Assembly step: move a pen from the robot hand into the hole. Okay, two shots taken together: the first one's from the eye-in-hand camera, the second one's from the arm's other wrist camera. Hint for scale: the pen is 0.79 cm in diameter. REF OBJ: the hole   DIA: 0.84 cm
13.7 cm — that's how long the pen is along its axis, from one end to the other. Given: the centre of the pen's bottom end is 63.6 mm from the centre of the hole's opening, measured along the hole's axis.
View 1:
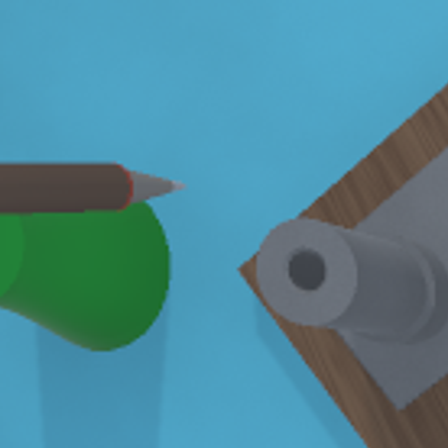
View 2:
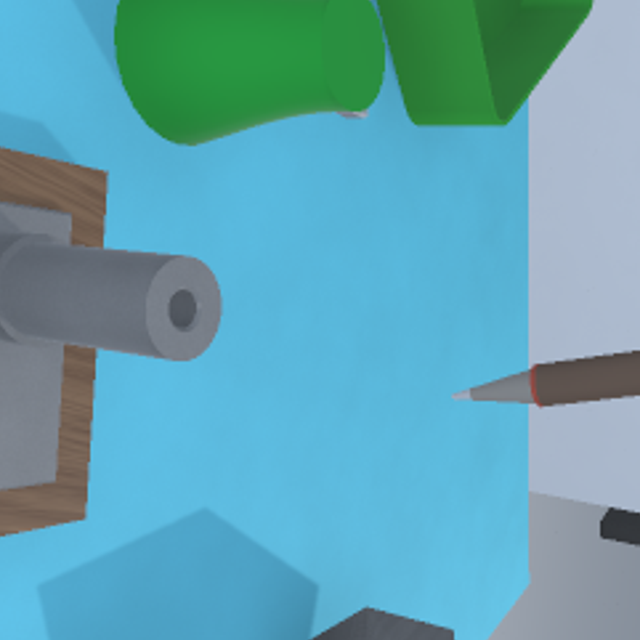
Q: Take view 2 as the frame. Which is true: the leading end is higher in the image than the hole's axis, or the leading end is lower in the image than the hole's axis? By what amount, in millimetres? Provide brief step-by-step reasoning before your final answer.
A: Leading end at (451,396), hole at (185,309)
Gap along the axis ≈ 63.6 mm
Pushed straight in, it lands at (195,357)
Its miss has a component of 46.2 px down in the image
Scale that way ≈ 4.59 px/mm
Offset = 46.2 / 4.59 = 10.1 mm
Final answer: lower, 10.1 mm

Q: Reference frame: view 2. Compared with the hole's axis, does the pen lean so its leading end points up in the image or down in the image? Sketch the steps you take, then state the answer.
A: Leading end at (451,396)
30 mm back along its center line: (603,377)
If it were straight, that would be at (602,419)
The difference has a component of 42.1 px up in the image
At about 5.65 px/mm, that's 42.1 / 5.65 = 7.5 mm
Its rear end leans asin(7.5 / 30) = 14° that way, so its leading end points down in the image
Final answer: down

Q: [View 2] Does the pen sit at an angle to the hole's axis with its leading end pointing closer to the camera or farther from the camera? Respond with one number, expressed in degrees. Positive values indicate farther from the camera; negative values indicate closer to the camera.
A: 0

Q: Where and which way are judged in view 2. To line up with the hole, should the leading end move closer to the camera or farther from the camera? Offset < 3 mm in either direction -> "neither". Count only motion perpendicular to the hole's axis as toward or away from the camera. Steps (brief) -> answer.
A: View 2: leading end at (451,396), hole at (185,309)
View 1: leading end at (184,186), hole at (304,270)
Let g be the gap along the axis, d the offset away from view 2's camera, and s the offset downward in view 2
s ≈ 10.1 mm
In view 2 it looks 49.6 mm out along the axis: 0.73 g + 0.68 d - 0.02 s = 49.6
In view 1 it looks -10.4 mm across the axis (down is positive): -0.73 d - 0.68 s = -10.4
Solving: g = 63.7 mm, d = 4.8 mm
Final answer: closer
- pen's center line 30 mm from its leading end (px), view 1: (62,187)
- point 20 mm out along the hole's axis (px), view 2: (259,318)
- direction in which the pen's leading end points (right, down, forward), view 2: [-0.91, 0.11, 0.40]
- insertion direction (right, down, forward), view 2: [-0.90, -0.14, 0.41]
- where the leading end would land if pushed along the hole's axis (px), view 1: (327,225)

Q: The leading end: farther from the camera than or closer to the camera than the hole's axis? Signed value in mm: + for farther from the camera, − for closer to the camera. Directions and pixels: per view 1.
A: -3.5

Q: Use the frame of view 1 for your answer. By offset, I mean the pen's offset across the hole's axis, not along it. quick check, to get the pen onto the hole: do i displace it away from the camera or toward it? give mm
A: away from the camera, 3.5 mm
